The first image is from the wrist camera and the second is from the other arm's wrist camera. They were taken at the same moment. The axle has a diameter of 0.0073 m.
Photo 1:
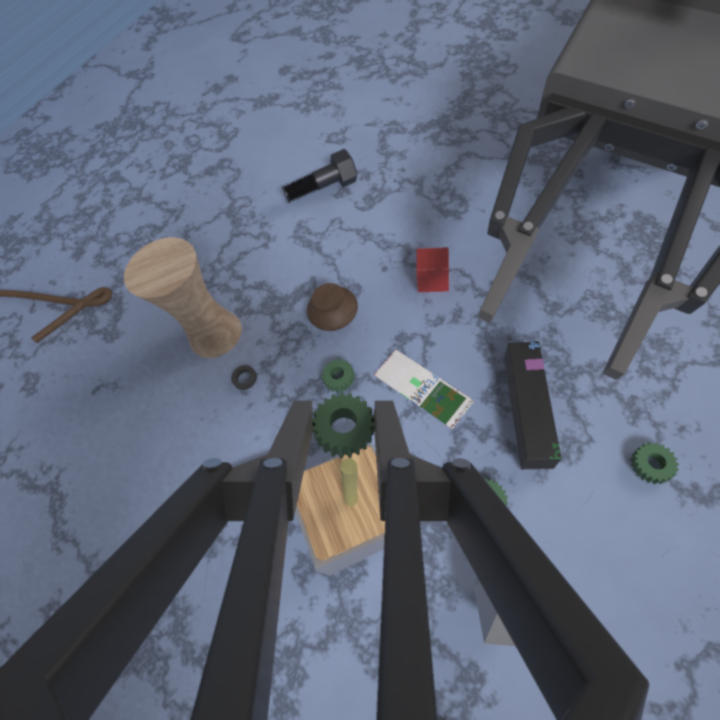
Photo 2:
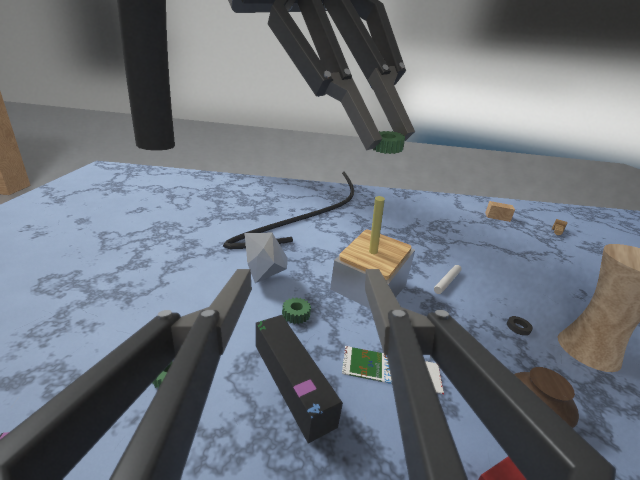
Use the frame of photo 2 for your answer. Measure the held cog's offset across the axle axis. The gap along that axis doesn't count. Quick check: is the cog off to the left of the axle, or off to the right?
It's off to the right.
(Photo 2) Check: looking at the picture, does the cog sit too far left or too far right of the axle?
Too far right
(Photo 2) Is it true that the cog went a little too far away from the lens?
Yes
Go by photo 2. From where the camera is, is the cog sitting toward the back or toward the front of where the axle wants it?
back
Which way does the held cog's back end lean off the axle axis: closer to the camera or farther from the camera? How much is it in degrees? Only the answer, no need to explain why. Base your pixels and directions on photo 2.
0°
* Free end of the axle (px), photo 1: (348,466)
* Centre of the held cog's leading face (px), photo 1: (344,429)
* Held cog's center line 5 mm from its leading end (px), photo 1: (343,424)
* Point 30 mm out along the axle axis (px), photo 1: (347,439)
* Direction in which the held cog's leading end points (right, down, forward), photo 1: [0.01, 0.53, 0.85]
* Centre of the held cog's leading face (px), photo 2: (387,148)
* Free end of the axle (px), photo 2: (379,198)
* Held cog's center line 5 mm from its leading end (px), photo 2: (388,140)
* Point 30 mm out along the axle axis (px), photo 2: (384,160)
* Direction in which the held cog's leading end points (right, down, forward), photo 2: [-0.01, 0.81, 0.59]
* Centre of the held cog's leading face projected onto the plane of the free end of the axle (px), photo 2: (380,198)
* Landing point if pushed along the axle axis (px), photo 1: (346,466)
